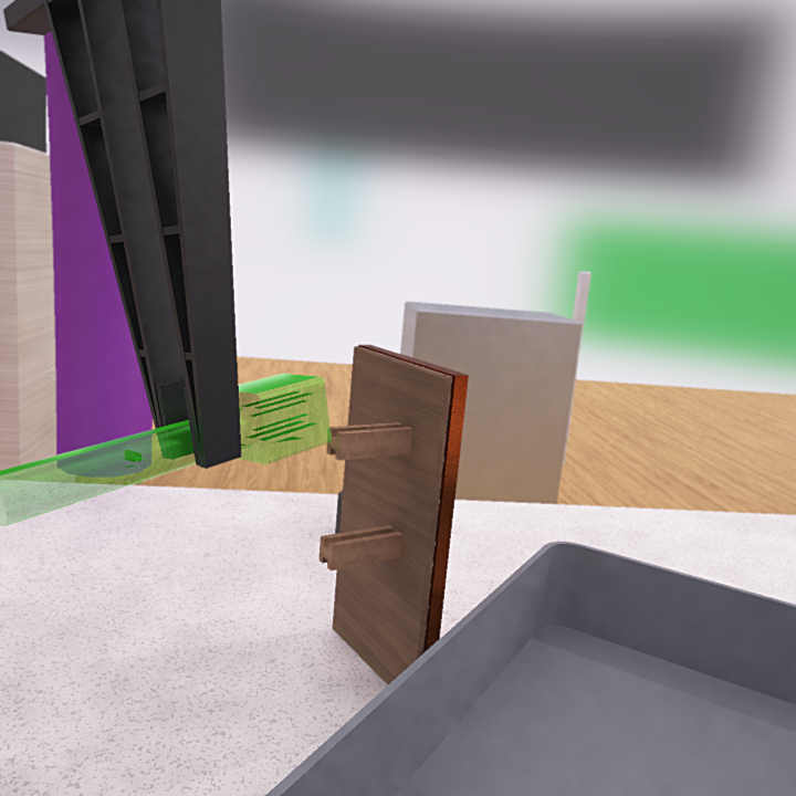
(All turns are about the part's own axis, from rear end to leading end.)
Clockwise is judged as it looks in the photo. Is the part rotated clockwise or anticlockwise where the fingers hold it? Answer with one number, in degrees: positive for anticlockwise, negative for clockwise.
0
